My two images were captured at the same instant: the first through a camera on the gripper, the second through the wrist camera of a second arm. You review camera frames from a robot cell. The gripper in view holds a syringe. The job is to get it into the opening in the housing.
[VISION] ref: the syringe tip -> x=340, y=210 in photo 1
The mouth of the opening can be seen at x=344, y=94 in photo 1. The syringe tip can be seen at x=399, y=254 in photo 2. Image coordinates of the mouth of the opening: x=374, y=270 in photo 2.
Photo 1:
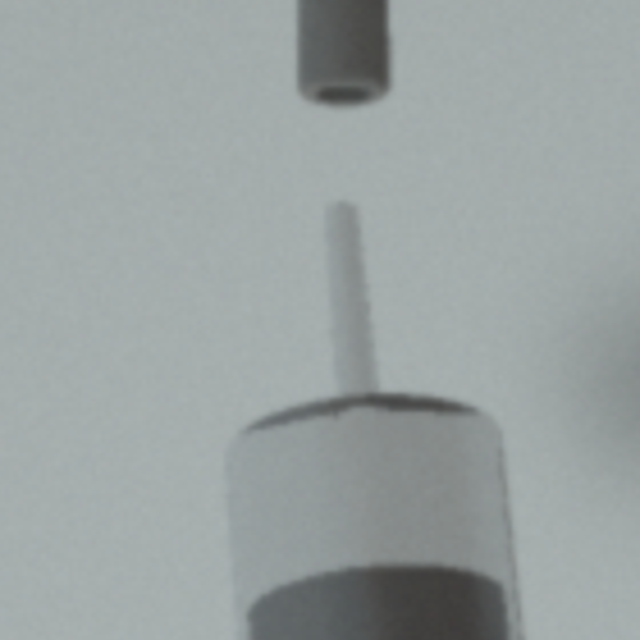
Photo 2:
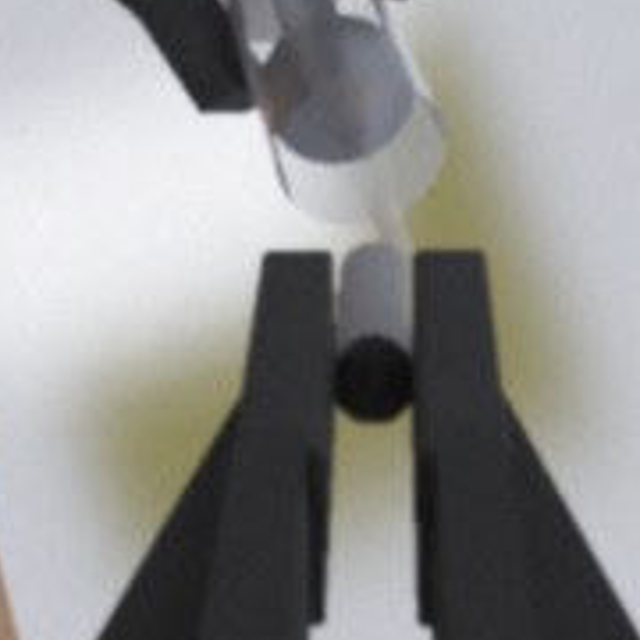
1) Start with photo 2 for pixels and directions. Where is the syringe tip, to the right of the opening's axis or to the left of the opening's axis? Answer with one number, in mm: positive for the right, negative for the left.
+3
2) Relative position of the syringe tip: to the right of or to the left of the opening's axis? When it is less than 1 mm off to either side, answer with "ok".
right
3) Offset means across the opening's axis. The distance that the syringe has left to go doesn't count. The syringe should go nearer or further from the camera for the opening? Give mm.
Nearer, 3 mm.
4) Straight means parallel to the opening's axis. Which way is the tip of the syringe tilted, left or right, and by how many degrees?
Right, 12 degrees
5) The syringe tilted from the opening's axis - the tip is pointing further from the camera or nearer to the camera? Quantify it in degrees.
9° further
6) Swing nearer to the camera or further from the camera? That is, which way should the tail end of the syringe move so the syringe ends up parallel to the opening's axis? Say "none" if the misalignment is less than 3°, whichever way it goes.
further
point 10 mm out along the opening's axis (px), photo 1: x=345, y=213
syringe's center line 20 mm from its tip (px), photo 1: x=361, y=434
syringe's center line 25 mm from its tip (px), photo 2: x=354, y=138
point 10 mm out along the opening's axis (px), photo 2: x=375, y=228
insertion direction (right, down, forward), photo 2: [-0.02, 0.50, -0.86]
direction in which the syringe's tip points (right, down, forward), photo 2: [0.20, 0.61, -0.76]
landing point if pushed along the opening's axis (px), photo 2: x=400, y=292
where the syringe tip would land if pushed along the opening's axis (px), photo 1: x=339, y=109
